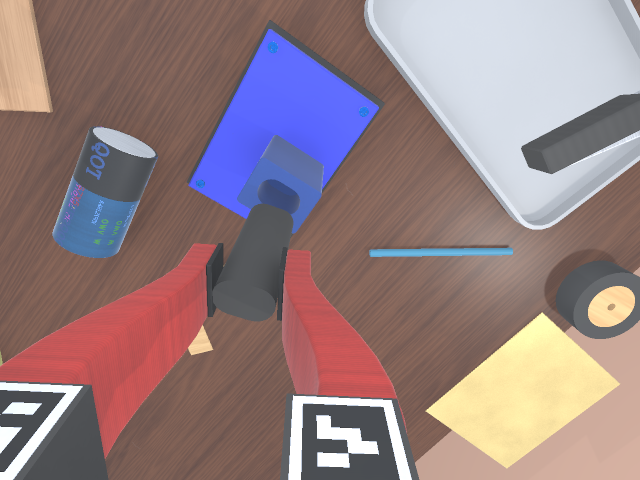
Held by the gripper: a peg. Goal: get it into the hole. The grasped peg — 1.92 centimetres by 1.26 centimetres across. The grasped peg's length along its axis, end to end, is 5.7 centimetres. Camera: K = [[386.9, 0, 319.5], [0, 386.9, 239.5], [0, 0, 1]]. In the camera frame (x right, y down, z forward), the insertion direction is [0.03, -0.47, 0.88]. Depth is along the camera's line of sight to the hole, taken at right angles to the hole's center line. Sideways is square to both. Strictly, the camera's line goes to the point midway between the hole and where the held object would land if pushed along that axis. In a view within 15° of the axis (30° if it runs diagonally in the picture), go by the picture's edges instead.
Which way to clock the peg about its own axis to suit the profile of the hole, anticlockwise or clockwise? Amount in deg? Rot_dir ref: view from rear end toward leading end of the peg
Clockwise, 13.0°

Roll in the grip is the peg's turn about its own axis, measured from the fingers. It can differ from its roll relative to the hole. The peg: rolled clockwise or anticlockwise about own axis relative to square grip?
Clockwise

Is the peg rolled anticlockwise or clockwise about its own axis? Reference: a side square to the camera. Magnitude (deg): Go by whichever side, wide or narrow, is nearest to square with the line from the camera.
Clockwise, 0.1°

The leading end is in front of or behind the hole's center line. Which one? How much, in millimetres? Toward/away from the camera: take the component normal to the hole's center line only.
Behind, 6.1 mm

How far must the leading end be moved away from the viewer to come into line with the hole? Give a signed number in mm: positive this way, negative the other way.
-6.1

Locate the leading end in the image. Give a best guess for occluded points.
[271, 219]

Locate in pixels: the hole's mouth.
[278, 197]

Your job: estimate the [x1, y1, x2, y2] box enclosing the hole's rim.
[257, 179, 300, 214]

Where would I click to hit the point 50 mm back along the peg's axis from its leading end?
[248, 288]

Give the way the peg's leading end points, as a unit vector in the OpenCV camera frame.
[0.03, -0.47, 0.88]

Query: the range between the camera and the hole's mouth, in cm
17.3 cm

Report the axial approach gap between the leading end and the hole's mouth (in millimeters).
10.9 mm

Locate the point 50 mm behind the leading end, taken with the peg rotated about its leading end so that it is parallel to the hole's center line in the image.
[248, 288]

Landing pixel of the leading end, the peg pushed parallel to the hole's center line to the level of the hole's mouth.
[274, 209]

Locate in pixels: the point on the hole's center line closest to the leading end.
[275, 207]
